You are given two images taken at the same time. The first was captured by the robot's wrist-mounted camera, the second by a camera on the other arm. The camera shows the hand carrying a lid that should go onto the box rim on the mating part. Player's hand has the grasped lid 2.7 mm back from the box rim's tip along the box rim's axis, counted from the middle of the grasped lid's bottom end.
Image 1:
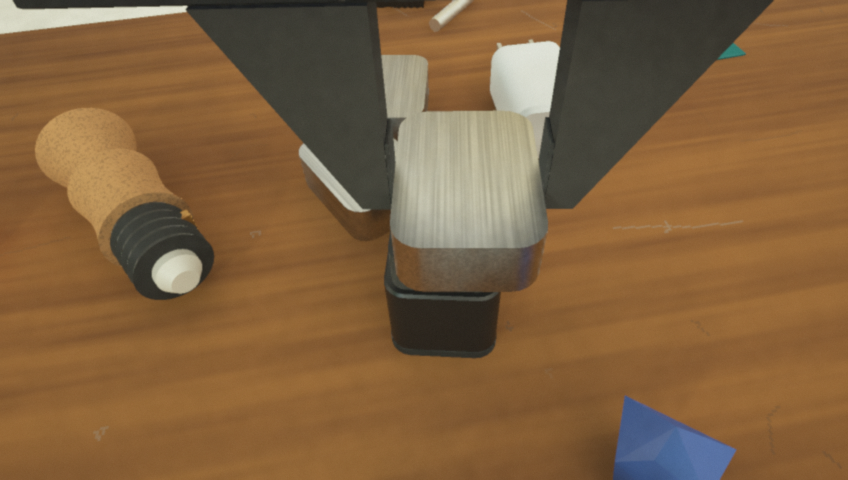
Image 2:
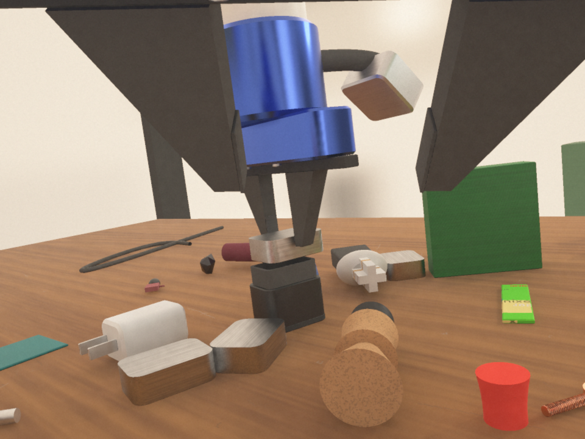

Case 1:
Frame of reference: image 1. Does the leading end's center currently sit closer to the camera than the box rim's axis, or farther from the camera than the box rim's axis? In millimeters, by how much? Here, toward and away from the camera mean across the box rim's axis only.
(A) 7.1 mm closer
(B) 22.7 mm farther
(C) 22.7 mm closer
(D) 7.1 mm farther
A

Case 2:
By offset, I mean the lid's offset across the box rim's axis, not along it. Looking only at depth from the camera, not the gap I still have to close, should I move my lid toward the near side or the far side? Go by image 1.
Toward the far side.
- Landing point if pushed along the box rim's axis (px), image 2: [288, 259]
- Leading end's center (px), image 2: [287, 255]
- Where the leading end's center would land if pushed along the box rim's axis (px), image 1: [465, 225]
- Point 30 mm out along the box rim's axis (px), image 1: [443, 90]
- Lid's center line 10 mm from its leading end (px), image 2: [285, 239]
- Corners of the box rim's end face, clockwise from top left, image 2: [248, 266], [296, 254], [317, 258], [267, 271]

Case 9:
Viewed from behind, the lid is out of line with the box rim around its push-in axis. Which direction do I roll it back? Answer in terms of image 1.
Clockwise

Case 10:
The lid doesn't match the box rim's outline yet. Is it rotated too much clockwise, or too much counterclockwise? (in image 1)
It's rotated too much counterclockwise.
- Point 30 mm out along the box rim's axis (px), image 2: [276, 212]
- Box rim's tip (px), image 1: [445, 202]
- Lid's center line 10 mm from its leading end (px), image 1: [466, 183]
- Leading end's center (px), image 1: [465, 217]
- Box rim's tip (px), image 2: [282, 262]
